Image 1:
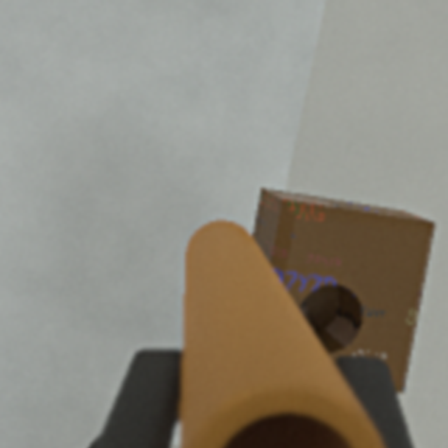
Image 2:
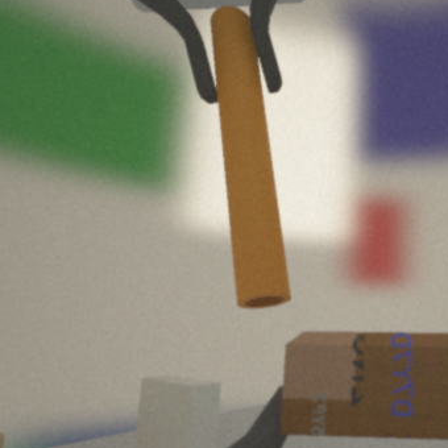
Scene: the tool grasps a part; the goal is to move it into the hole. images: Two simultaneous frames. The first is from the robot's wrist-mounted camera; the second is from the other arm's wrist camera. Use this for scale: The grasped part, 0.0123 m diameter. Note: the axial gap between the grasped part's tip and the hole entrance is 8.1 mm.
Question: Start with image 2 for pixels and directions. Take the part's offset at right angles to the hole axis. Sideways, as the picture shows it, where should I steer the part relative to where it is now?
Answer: Further right

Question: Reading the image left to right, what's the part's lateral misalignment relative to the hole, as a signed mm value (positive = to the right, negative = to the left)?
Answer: -22.4 mm

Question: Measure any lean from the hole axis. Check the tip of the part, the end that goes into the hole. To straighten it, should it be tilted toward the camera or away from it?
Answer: Away from it

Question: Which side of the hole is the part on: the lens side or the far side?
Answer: the far side

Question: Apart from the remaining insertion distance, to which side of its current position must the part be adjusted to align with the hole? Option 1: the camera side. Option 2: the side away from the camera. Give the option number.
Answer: 1

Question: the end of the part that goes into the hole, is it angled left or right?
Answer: right

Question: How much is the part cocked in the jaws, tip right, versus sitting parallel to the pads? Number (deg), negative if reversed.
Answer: -6
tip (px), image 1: (221, 256)
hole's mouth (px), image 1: (330, 318)
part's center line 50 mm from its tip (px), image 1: (243, 333)
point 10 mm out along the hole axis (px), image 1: (352, 336)
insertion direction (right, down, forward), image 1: [-0.24, -0.05, 0.97]
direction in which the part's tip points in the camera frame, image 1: [-0.05, 0.03, 1.00]
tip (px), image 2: (264, 301)
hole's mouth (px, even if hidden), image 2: (369, 335)
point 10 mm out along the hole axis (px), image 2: (369, 286)
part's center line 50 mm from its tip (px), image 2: (244, 124)
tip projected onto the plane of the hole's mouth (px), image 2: (262, 337)
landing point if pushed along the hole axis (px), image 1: (210, 246)

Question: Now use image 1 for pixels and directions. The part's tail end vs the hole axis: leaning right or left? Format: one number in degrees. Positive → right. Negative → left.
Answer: -11
